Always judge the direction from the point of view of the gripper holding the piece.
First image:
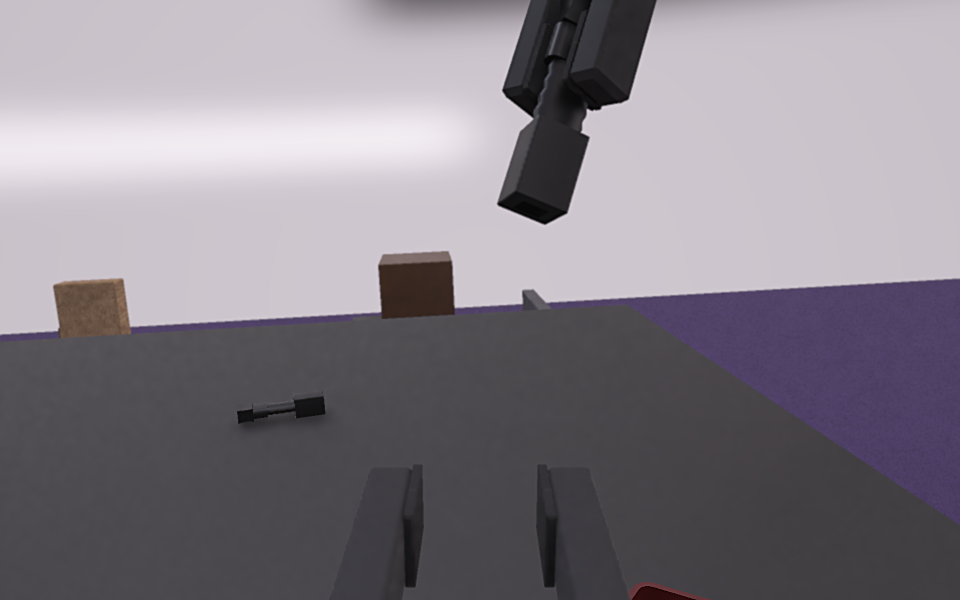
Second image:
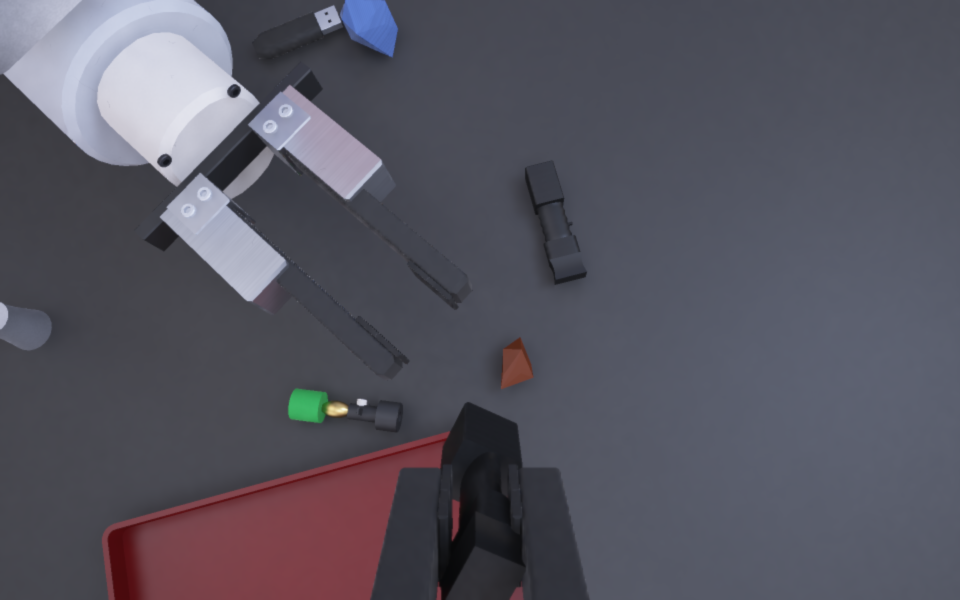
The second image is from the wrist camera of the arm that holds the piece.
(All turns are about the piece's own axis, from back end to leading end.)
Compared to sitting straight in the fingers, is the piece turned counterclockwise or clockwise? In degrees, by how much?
Clockwise, 26°
